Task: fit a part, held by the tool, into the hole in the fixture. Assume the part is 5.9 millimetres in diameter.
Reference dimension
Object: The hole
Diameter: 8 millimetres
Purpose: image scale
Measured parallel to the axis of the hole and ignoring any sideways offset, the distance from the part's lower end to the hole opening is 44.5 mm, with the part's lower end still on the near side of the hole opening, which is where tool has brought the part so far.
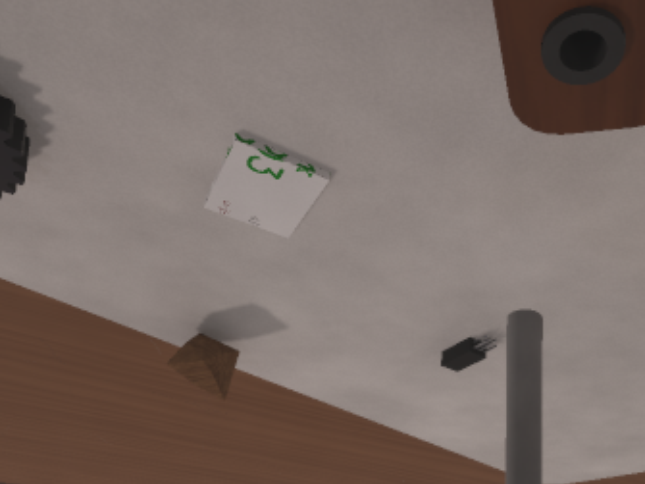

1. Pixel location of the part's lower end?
(524, 318)
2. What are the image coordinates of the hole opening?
(583, 51)
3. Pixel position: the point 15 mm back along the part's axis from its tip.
(524, 405)
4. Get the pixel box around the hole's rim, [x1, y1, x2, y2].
[559, 30, 607, 71]
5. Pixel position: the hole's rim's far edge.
(581, 71)
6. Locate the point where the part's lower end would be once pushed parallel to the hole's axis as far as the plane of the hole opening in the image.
(527, 73)
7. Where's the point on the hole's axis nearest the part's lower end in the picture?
(582, 304)
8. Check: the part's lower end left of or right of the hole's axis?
Left
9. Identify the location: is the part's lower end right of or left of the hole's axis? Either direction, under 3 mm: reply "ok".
Left
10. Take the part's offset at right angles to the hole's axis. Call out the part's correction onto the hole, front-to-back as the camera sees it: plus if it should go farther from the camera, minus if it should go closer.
-4 mm
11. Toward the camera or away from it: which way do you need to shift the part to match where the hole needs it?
Toward
